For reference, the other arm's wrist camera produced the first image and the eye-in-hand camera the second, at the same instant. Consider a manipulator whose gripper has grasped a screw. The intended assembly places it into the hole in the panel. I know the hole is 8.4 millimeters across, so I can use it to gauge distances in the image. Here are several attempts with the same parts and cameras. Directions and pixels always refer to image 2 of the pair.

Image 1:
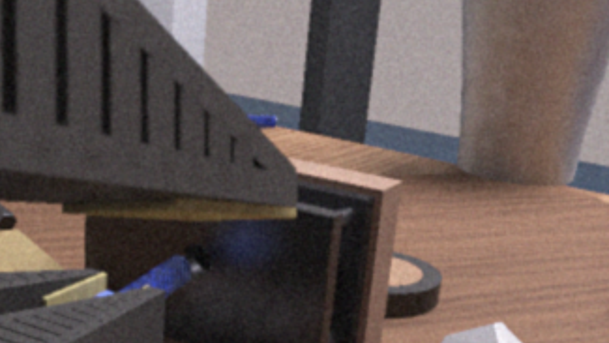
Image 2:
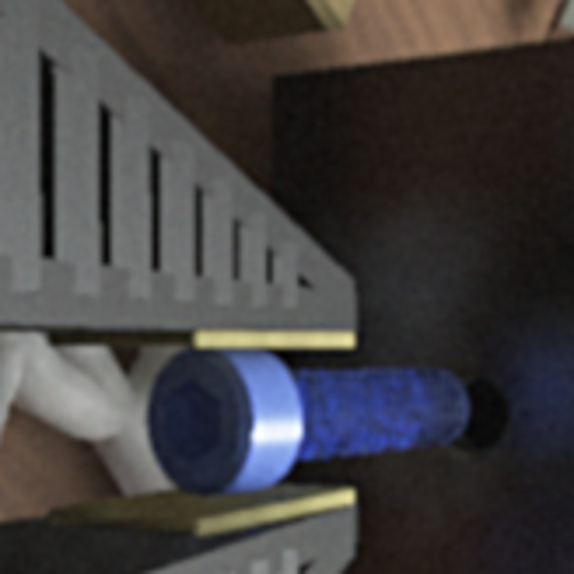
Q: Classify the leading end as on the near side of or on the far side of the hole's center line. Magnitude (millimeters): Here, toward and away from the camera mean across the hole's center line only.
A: 0.9 mm to the far side

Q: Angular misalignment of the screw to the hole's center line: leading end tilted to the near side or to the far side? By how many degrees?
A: 7.8° to the near side

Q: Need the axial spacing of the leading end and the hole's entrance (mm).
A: 5.9

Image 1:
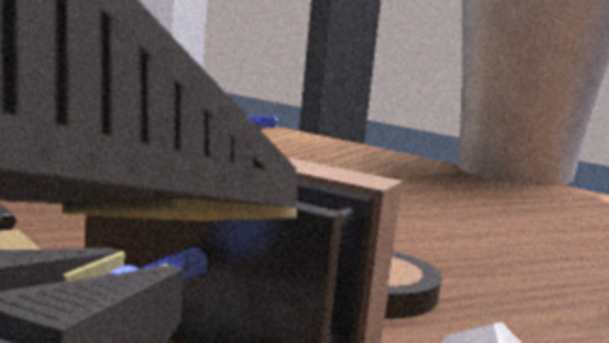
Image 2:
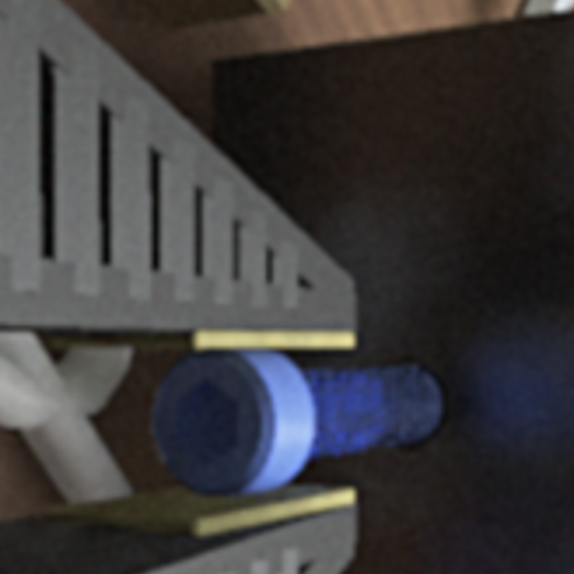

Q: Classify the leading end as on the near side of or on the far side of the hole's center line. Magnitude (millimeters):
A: 0.0 mm

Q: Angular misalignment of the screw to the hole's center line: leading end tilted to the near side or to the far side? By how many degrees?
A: 0.0°

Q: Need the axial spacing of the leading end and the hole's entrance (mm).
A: 0.1

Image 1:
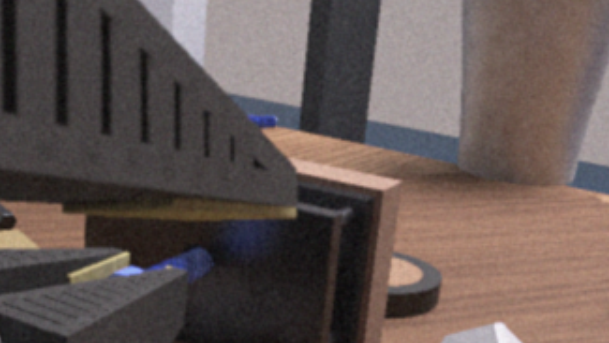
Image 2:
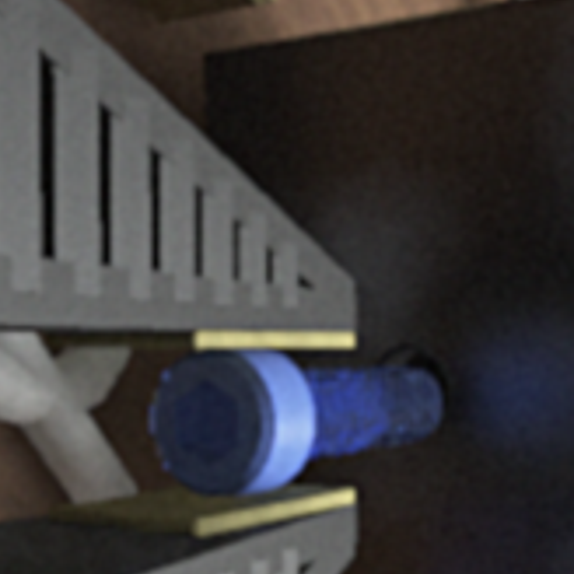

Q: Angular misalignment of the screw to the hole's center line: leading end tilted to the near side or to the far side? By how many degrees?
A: 0.0°

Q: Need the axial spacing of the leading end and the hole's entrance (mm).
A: 0.2

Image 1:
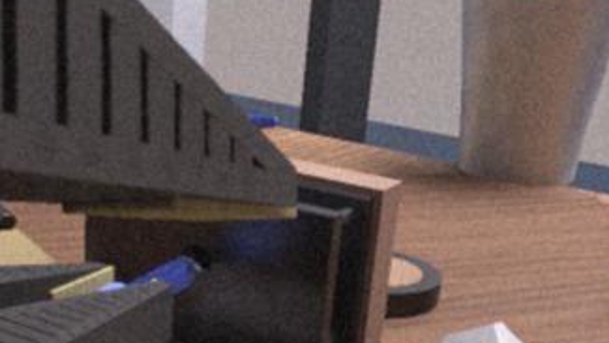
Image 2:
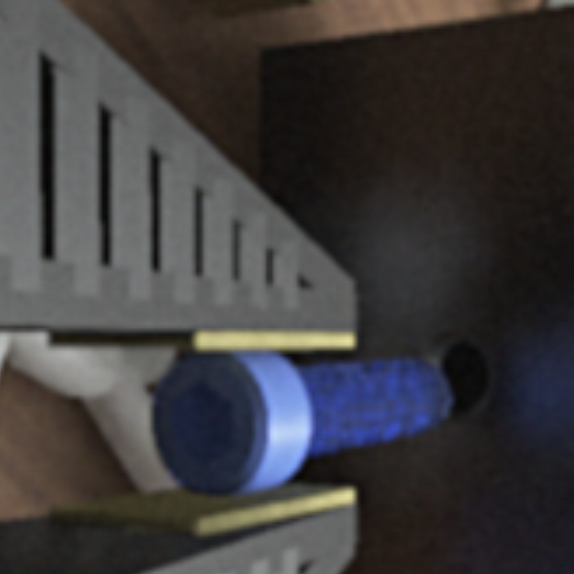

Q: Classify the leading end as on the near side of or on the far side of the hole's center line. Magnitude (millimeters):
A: 0.3 mm to the far side

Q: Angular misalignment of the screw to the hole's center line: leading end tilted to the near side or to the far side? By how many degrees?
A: 2.5° to the near side

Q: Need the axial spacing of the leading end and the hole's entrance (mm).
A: 8.2

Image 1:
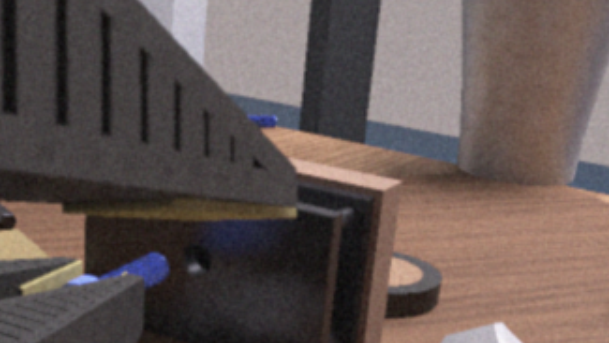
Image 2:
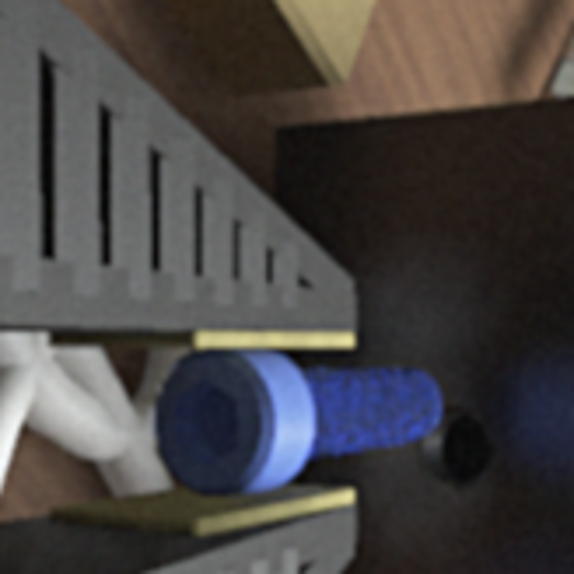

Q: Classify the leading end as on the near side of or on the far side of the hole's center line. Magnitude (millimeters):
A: 0.3 mm to the near side

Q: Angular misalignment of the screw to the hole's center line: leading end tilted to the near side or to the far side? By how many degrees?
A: 0.4° to the near side

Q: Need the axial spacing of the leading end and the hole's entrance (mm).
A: 12.1
